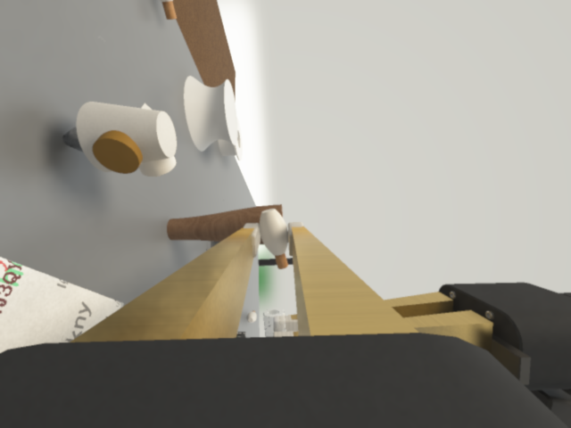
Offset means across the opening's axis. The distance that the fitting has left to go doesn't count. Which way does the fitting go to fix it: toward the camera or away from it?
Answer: Away from the camera, 4.5 mm.

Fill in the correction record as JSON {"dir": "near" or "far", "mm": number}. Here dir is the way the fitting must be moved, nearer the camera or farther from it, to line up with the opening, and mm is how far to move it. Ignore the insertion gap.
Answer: {"dir": "far", "mm": 4.5}

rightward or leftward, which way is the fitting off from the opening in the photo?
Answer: rightward

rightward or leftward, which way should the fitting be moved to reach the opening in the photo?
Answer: leftward

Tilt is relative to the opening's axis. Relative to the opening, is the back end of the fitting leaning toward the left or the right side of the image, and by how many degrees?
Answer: Toward the left side, 10 degrees

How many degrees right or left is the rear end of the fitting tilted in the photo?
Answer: 10° left.

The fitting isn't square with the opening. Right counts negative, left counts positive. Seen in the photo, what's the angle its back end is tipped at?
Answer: 10°

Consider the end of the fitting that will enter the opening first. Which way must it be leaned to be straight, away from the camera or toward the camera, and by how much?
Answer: Toward the camera, 7°
